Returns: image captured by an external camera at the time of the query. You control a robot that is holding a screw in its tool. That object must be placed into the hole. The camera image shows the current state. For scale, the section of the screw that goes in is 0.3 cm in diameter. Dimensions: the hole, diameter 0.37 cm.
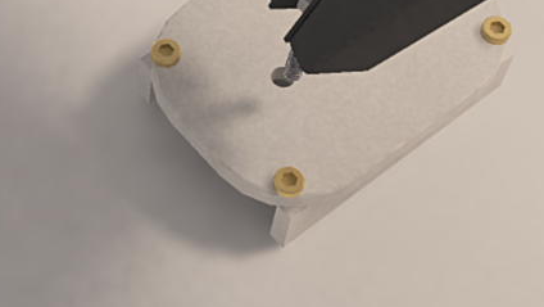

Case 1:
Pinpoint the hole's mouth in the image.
[283, 77]
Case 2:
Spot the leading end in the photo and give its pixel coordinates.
[293, 73]
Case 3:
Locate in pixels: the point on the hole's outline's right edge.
[295, 79]
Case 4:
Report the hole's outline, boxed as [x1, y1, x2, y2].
[270, 66, 295, 87]
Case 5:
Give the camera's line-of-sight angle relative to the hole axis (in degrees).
32°
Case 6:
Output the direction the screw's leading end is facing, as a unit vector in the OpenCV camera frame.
[-0.04, 0.46, 0.89]
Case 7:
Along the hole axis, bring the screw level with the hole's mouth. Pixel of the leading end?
[286, 98]
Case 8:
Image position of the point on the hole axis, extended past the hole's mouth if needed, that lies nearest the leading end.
[289, 51]
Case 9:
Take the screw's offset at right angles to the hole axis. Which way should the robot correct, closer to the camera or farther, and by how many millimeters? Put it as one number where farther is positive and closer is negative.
+3.5 mm
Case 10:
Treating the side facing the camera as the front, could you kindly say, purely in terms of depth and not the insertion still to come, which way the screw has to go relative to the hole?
Toward the back
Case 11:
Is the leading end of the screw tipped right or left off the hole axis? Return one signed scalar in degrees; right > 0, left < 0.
-3
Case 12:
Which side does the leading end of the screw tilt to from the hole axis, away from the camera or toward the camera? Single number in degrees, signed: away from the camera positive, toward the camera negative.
2
